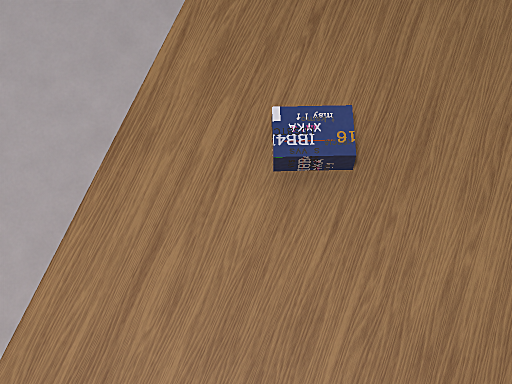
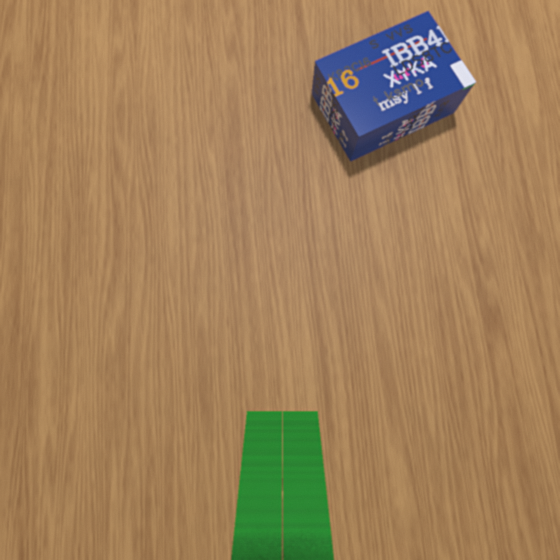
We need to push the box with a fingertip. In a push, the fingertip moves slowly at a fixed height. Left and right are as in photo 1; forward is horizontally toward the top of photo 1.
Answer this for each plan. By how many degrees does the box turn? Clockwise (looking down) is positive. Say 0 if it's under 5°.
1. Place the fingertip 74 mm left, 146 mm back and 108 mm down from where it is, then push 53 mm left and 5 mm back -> 0
